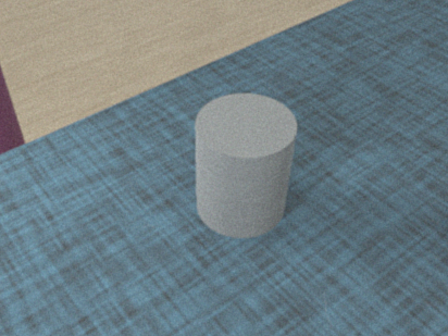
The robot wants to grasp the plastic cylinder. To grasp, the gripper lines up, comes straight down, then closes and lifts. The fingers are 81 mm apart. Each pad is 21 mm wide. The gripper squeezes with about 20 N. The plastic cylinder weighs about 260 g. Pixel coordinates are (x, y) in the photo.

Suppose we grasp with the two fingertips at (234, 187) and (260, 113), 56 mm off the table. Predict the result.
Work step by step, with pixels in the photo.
Way in: clear.
The fingers overlap it by 25 mm from their tips.
Width at the pads: 67 mm
Once gripped, the pads press on it head-on.
Weight: about 260 g
Center of mass: (242, 166), 2 mm horizontally from the middle of where it's gripped
The pads can hold that.
Answer: It's held firmly, and lifts cleanly.
